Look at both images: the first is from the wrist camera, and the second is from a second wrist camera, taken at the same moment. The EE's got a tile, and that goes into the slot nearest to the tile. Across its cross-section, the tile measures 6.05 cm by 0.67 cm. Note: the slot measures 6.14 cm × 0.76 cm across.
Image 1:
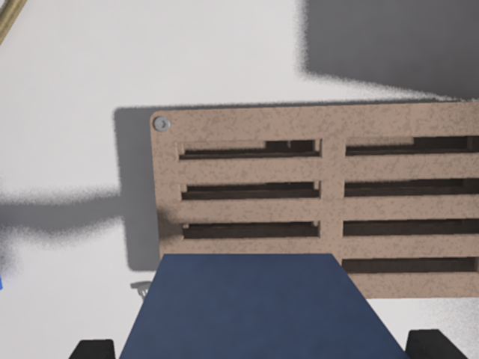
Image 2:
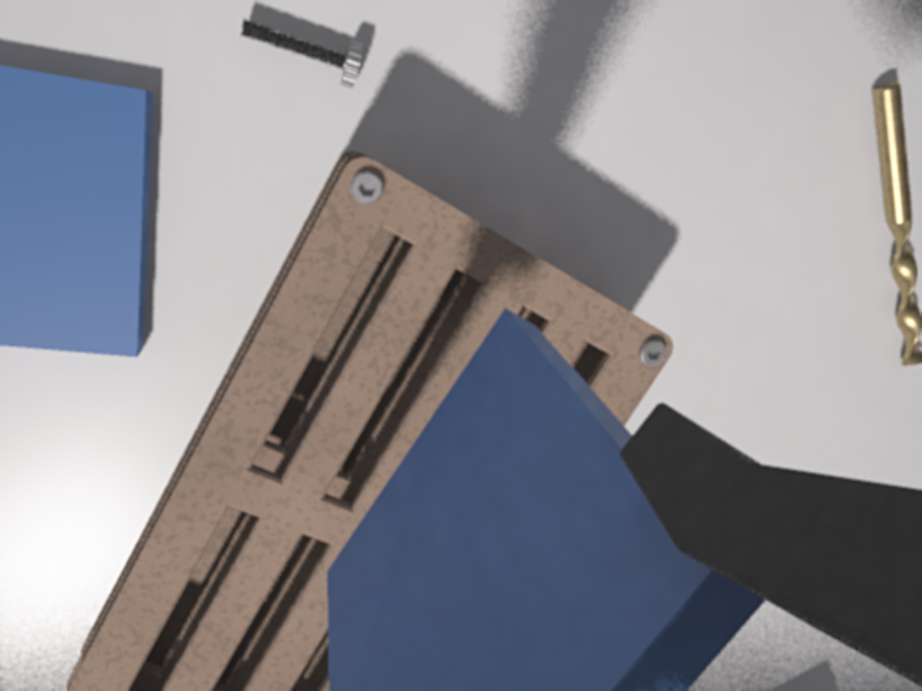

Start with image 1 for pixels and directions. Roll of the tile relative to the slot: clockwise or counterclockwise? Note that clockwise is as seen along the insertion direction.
clockwise
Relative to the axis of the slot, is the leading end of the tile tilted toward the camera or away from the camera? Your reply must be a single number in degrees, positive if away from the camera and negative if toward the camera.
0
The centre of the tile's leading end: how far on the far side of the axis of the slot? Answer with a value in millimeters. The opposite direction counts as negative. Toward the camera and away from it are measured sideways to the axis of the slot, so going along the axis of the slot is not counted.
1
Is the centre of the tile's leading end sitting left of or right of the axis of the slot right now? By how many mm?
1 mm left
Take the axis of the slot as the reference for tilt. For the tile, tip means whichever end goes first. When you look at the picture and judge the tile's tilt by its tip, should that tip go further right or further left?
The tip should go further right.
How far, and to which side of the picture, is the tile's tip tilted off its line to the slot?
3° to the left
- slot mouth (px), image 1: (250,230)
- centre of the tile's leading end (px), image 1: (248,261)
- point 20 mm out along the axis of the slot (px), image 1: (250,247)
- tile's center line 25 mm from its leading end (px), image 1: (253,296)
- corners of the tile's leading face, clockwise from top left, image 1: (163,253), (331,253), (330,270), (164,270)
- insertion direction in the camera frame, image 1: [0.03, -0.21, 0.98]
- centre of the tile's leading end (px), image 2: (426,453)
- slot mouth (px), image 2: (402,394)
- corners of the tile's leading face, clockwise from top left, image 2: (504,307), (535,325), (357,582), (326,570)
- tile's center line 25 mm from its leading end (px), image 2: (450,535)
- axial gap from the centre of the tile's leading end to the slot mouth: 33 mm
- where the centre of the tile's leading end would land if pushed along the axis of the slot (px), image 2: (402,389)
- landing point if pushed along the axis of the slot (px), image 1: (247,232)
